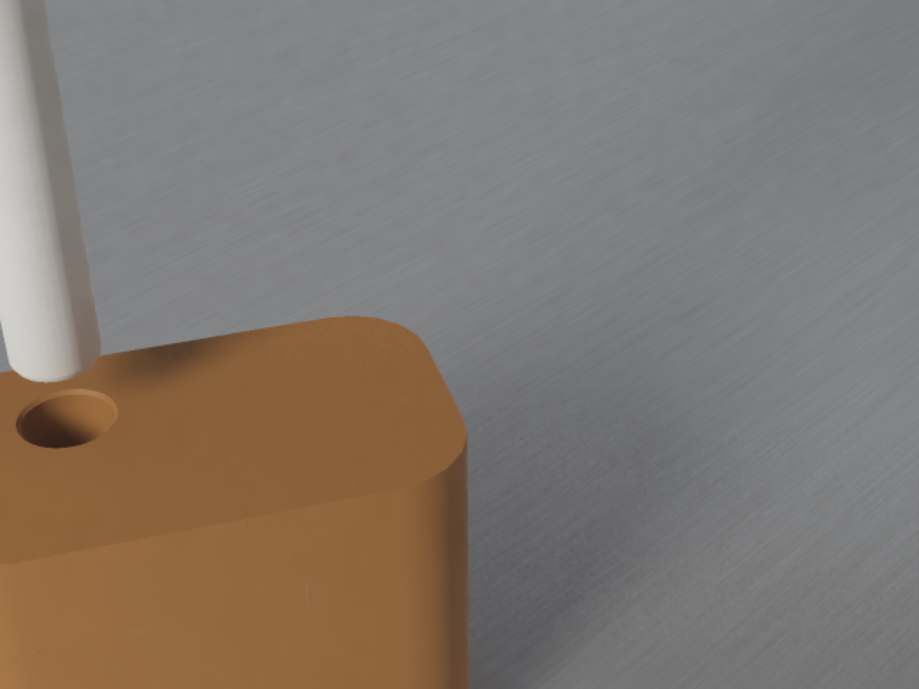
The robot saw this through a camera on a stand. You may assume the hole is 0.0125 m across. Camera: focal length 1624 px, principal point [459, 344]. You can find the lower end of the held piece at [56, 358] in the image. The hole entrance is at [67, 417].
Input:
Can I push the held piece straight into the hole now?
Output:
Yes. It's lined up and straight, so push it straight in.
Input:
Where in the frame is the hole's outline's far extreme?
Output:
[62, 392]
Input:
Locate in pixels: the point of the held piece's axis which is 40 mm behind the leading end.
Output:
[4, 78]
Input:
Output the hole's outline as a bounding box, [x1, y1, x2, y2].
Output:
[20, 391, 113, 445]
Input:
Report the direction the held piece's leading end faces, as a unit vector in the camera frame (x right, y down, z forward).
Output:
[0.02, 0.83, 0.55]
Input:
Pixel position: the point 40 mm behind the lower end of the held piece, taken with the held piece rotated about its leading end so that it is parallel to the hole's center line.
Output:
[5, 78]
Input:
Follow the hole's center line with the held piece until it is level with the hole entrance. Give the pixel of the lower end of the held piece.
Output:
[67, 418]
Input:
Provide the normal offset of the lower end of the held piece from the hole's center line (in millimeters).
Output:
0.2 mm
